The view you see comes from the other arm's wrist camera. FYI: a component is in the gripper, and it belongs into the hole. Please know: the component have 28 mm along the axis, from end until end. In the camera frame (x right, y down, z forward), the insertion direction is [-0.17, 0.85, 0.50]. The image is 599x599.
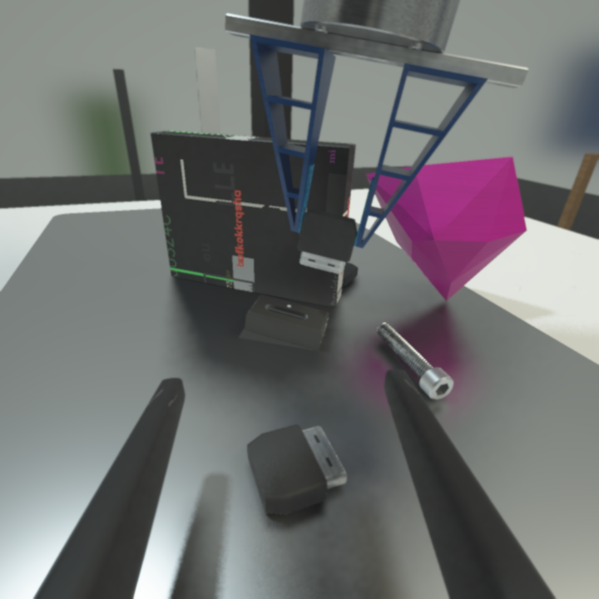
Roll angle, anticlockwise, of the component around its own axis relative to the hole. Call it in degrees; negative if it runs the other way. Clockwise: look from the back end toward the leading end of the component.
0.0
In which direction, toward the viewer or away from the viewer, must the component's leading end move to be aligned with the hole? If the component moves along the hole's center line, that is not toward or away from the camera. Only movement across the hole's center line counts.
Toward
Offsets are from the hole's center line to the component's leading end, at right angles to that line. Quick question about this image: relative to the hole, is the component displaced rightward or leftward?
It's displaced rightward.
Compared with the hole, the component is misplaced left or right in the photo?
Right
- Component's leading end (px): [321, 267]
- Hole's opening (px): [286, 311]
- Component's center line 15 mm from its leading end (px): [326, 240]
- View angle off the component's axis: 65.9 deg
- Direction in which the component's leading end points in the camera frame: [-0.17, 0.85, 0.50]
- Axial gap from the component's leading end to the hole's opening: 25.8 mm
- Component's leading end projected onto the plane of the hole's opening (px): [311, 308]
